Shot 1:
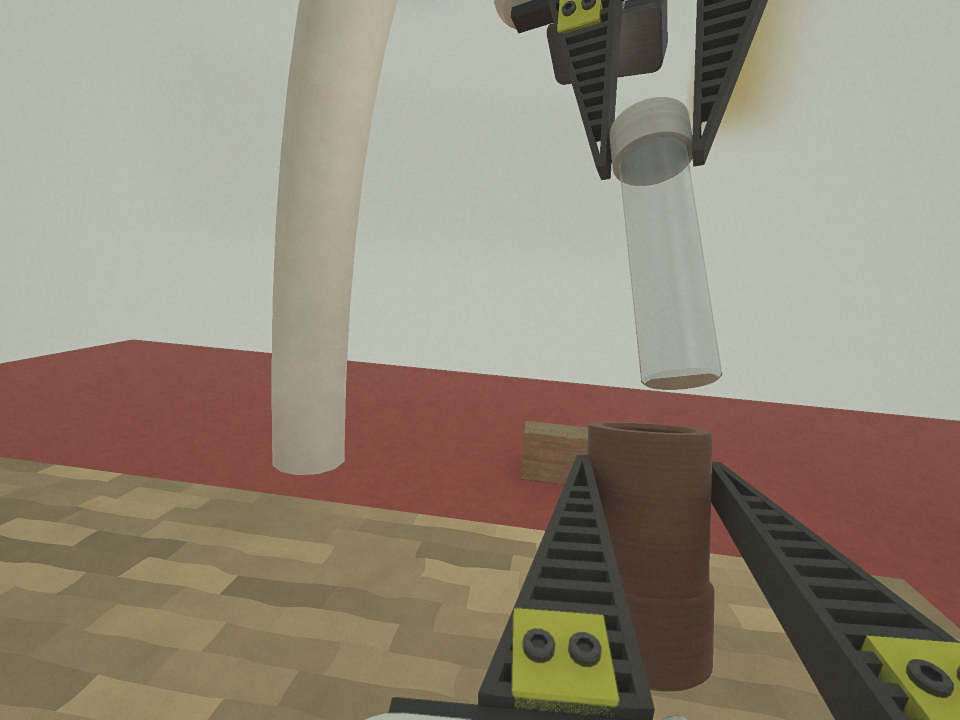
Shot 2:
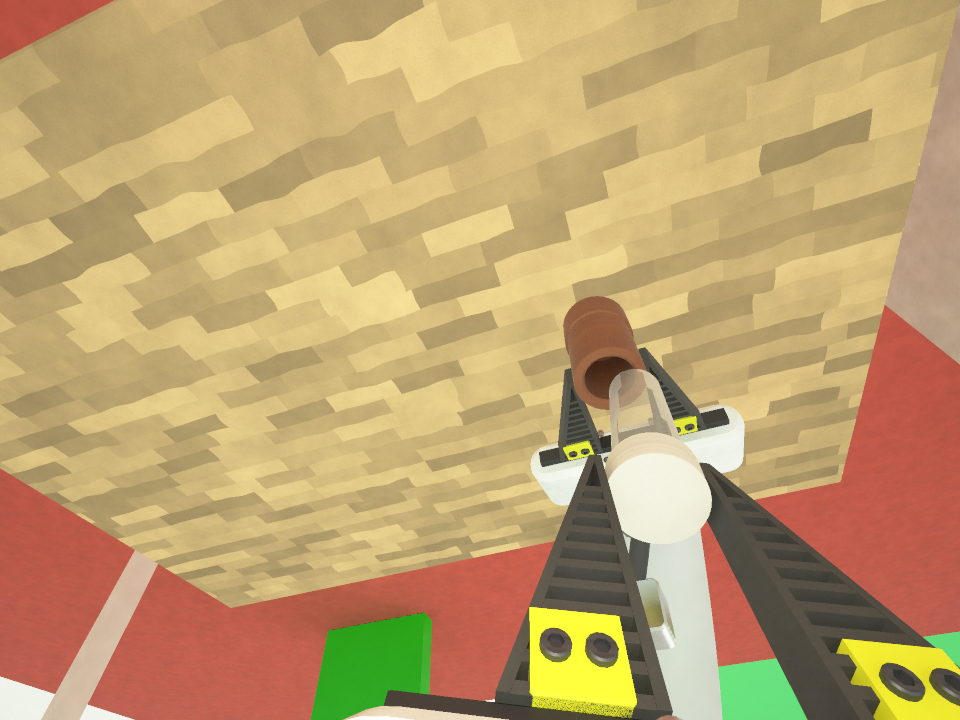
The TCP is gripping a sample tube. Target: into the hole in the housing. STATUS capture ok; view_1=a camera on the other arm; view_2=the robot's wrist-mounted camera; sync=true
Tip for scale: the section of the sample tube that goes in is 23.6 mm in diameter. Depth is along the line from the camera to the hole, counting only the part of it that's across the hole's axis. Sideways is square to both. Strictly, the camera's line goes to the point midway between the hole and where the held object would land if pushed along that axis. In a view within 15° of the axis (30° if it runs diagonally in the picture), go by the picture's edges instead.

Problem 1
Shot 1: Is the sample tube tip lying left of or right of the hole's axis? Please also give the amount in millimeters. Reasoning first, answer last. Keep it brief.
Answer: Tip at [681, 381], hole at [647, 427]
Gap along the axis ≈ 14.8 mm
Pushed straight in, it lands at [679, 429]
Its miss has a component of 31.9 px right
Scale that way ≈ 3.44 px/mm
Offset = 31.9 / 3.44 = 9.3 mm
=> right, 9.3 mm
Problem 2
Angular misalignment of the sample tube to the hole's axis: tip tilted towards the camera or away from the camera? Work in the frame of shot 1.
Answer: towards
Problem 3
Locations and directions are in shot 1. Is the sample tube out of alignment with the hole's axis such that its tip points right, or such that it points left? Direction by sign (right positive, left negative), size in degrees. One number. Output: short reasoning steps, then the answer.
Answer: Tip at [681, 381]
50 mm back along its center line: [662, 241]
If it were straight, that would be at [685, 223]
The difference has a component of 21.4 px left
At about 3.28 px/mm, that's 21.4 / 3.28 = 6.5 mm
Its tail end leans asin(6.5 / 50) = 7° that way, so its tip points right
=> 7
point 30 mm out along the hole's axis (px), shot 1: [650, 332]
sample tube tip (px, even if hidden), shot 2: [634, 392]
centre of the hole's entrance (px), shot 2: [610, 379]
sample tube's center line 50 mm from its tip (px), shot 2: [643, 432]
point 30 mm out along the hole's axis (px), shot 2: [619, 413]
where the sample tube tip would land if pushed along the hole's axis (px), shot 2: [629, 376]
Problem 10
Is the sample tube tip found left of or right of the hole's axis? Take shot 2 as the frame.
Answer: right
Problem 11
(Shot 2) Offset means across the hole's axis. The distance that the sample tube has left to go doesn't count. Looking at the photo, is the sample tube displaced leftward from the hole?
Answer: No
